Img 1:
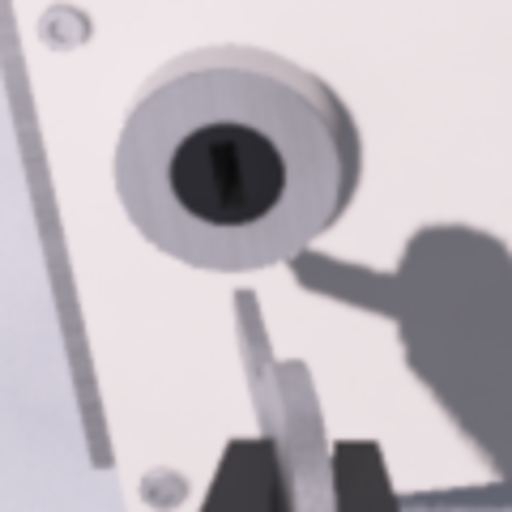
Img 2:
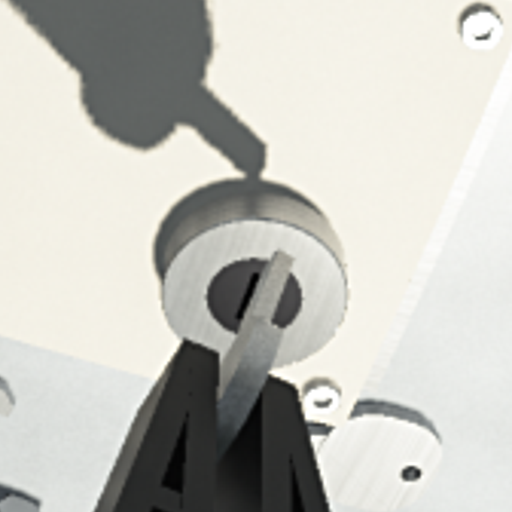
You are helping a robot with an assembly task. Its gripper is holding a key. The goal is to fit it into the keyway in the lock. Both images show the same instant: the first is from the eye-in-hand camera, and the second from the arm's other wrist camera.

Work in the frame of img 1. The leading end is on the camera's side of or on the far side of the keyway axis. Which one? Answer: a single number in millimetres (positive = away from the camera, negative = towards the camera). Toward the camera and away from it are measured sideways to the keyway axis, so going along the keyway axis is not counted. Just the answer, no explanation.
11.0
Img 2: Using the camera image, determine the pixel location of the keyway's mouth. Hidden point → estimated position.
x=254, y=298
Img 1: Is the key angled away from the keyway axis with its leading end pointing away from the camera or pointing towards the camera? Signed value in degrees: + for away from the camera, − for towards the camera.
3
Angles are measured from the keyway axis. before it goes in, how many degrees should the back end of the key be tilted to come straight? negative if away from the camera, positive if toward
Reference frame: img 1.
-3°
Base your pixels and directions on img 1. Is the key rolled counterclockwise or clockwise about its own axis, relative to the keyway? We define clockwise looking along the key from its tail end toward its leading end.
Clockwise
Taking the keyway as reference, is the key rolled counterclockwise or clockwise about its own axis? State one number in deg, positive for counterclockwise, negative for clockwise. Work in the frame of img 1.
-10
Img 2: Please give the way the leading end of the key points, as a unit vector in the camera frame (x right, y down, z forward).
[0.21, -0.24, 0.95]
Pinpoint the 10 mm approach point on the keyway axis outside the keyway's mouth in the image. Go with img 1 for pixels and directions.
x=221, y=217
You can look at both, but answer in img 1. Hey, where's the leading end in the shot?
x=243, y=297
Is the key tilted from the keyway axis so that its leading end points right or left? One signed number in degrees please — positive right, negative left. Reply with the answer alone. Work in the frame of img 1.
-11
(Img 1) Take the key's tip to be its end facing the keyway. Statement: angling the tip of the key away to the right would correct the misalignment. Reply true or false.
true
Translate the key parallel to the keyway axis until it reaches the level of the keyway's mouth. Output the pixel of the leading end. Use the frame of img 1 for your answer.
x=247, y=259
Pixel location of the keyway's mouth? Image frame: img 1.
x=227, y=174
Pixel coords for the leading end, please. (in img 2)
x=277, y=264
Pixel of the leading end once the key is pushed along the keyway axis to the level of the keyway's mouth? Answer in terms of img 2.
x=276, y=232
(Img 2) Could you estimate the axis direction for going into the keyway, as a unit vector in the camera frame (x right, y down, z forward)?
[0.02, -0.31, 0.95]
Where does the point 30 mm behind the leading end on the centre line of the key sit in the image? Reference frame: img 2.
x=229, y=383
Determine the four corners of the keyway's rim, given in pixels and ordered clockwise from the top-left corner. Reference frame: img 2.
x=253, y=271, x=274, y=277, x=255, y=324, x=234, y=318
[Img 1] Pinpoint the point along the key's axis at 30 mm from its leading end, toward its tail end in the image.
x=285, y=452
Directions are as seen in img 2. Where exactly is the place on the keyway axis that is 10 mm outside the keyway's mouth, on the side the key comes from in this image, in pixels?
x=253, y=338
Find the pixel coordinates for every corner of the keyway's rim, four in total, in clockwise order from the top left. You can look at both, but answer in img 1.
x=207, y=143, x=234, y=140, x=247, y=205, x=220, y=208
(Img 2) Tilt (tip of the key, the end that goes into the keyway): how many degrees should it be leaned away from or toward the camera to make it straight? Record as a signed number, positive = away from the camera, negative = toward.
-4°
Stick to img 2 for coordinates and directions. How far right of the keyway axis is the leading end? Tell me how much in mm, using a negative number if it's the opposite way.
3.2
